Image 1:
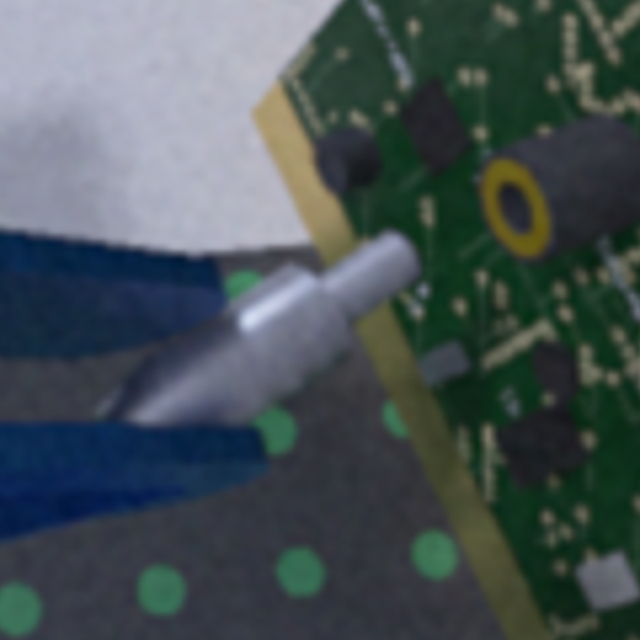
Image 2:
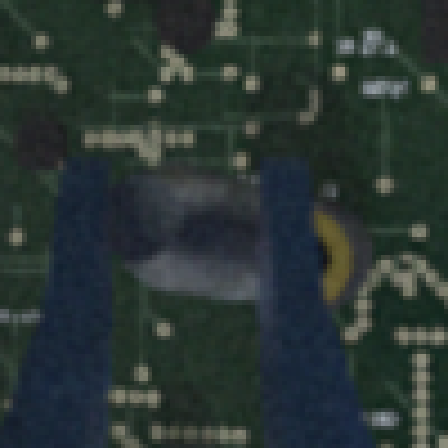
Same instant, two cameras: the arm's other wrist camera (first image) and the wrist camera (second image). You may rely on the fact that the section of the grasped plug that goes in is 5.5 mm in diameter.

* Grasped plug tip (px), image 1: (407, 253)
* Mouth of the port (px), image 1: (515, 207)
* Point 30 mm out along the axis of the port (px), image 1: (252, 311)
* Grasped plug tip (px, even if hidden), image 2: (283, 250)
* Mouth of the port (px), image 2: (302, 258)
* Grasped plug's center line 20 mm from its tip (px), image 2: (207, 233)
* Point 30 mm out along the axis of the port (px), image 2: (251, 273)
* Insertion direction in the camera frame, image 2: [0.21, 0.15, 0.97]
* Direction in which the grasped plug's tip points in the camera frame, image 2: [0.37, 0.25, 0.89]
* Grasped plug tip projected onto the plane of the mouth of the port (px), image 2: (302, 246)
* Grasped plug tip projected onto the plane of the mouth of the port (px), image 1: (509, 212)

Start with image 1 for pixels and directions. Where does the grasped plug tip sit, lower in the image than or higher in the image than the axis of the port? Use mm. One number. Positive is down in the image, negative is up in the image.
0

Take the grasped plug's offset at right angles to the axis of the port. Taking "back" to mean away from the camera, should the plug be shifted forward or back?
forward

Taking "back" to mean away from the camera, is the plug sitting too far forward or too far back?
too far back

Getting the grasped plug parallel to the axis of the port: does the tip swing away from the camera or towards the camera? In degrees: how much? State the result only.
4.7 degrees away

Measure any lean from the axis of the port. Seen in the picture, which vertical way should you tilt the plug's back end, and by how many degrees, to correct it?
Up, 10.8°

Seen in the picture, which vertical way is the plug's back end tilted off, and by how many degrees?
Down, 10.8°

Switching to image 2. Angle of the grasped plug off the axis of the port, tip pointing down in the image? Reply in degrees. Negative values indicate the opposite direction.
6.3

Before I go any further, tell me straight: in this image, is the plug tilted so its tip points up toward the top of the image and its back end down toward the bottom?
No
